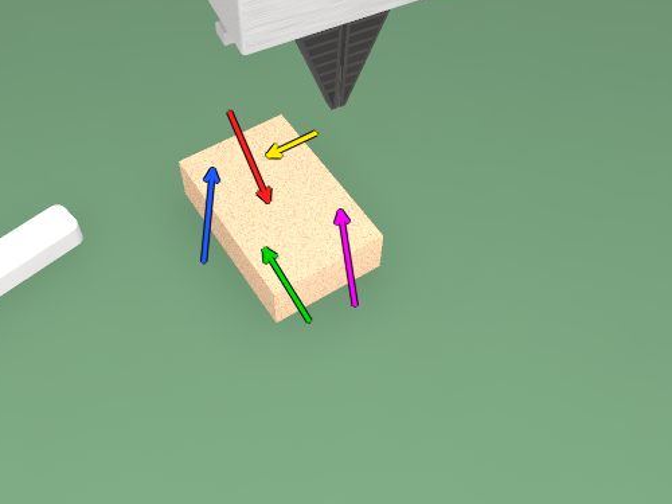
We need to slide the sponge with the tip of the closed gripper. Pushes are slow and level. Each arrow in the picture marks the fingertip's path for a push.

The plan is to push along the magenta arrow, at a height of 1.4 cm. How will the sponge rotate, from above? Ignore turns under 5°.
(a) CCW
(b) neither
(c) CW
a
